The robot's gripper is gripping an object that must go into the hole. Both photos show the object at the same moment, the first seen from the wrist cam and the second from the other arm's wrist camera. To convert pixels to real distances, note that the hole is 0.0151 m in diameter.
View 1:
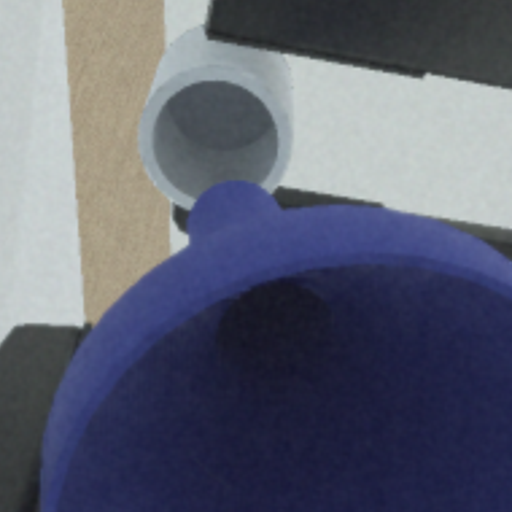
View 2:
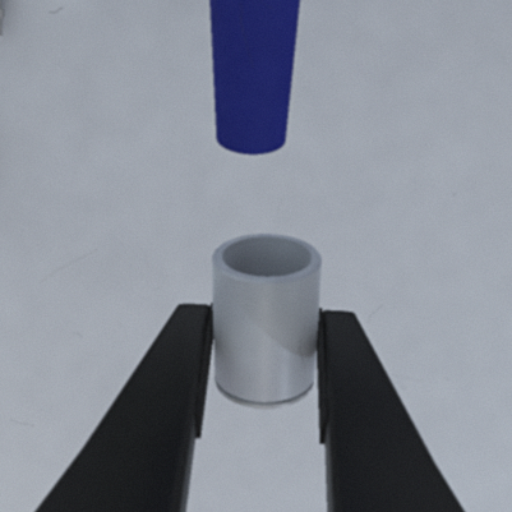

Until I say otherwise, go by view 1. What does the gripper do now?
Tilt the object's rear end 9 deg left, pivoting on its leading end. Move the object 3.5 mm left and 2.9 mm towards the camera. Then slide it straight in.
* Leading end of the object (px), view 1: (235, 226)
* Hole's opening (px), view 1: (215, 142)
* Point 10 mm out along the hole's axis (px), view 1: (211, 166)
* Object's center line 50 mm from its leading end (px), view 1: (308, 425)
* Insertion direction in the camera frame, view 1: [-0.03, -0.41, 0.91]
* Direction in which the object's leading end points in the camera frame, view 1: [-0.18, -0.41, 0.89]
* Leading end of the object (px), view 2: (251, 138)
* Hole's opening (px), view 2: (266, 255)
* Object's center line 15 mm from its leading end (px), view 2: (253, 36)
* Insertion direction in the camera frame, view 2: [-0.02, 0.84, 0.54]
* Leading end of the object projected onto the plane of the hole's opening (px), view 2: (250, 265)
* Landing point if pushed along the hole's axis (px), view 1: (241, 169)
